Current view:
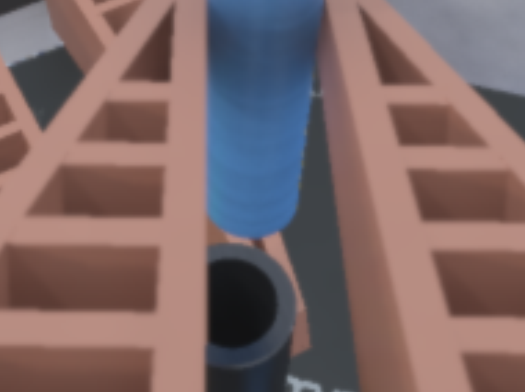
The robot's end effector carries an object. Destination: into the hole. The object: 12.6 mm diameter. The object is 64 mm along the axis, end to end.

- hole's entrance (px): [230, 302]
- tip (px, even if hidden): [249, 201]
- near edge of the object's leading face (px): [247, 233]
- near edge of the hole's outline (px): [227, 348]
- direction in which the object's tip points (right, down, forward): [0.00, 0.67, 0.75]
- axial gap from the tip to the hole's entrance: 25.3 mm
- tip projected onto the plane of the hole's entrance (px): [243, 285]

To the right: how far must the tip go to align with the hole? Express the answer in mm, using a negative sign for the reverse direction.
-1.8

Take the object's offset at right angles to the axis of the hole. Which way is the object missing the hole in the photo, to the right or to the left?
It's missing it to the right.

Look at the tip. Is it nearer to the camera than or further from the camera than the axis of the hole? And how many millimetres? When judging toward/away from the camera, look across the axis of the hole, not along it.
2.8 mm further

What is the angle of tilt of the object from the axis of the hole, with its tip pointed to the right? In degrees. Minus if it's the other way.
0
